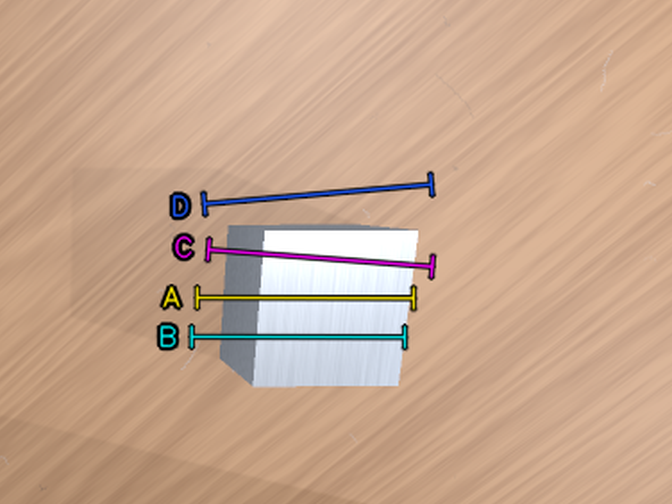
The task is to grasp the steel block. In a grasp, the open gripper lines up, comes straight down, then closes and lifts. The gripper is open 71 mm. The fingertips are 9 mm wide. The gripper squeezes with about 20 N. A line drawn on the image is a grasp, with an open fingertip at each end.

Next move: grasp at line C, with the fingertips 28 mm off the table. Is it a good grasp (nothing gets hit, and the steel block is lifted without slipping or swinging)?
Yes
